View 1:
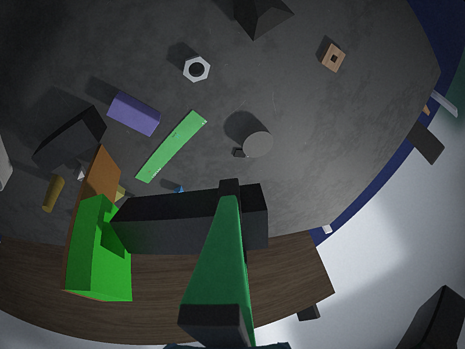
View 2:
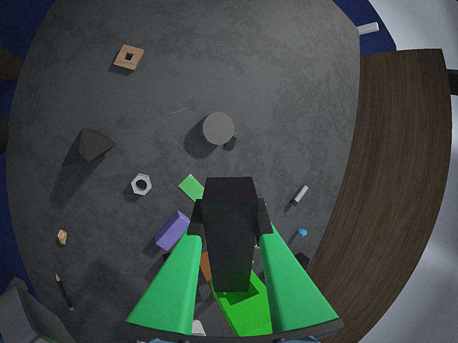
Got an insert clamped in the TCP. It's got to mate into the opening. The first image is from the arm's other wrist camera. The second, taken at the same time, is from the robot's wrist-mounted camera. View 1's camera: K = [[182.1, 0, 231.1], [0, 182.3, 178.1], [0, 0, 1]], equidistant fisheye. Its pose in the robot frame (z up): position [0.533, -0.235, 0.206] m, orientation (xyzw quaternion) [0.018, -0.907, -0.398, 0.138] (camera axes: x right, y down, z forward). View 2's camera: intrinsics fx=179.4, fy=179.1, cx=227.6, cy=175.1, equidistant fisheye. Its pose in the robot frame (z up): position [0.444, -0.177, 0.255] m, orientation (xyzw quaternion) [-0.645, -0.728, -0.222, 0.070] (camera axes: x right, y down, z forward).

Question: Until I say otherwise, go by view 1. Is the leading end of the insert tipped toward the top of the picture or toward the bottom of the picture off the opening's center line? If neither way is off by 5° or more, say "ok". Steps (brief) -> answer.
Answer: Leading end at (127, 225)
50 mm back along its center line: (177, 223)
If it were straight, that would be at (177, 213)
The difference has a component of 9.5 px toward the bottom of the picture
At about 1.23 px/mm, that's 9.5 / 1.23 = 7.7 mm
Its tail end leans asin(7.7 / 50) = 9° that way, so its leading end points toward the top of the picture
Final answer: up
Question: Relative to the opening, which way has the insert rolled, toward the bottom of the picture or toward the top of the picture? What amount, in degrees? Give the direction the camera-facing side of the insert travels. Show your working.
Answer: Across its leading end, its midline runs from (119, 208) to (135, 239)
Matched to the opening, that would run from (116, 215) to (137, 233)
So it's rolled about 23° toward the top of the picture
Final answer: up, 23°
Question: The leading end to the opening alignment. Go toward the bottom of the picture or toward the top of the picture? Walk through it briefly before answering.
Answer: Leading end at (127, 225), opening at (114, 235)
Gap along the axis ≈ 20.0 mm
Pushed straight in, it lands at (111, 228)
Its miss has a component of 6.8 px toward the top of the picture
Scale that way ≈ 1.06 px/mm
Offset = 6.8 / 1.06 = 6.4 mm
Final answer: down
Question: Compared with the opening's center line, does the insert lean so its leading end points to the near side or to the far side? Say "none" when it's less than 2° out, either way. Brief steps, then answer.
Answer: If it were straight, the insert would be seen about 58° from end-on
It's seen about 53° from end-on
Its tail end leans 58 - 53 = 5° to the near side, so its leading end points to the far side
Final answer: far side
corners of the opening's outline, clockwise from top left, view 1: (105, 209), (126, 227), (124, 259), (100, 245)
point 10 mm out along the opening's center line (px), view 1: (122, 233)
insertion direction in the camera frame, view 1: [-0.96, 0.26, -0.06]
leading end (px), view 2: (231, 278)
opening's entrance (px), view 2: (238, 289)
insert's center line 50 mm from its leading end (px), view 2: (230, 251)
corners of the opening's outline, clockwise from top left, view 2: (218, 284), (245, 274), (259, 293), (230, 305)
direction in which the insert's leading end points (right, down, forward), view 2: [0.02, 0.89, 0.45]
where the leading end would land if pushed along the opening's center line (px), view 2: (232, 288)
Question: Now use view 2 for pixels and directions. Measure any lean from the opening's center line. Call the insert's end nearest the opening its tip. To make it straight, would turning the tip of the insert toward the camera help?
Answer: Yes
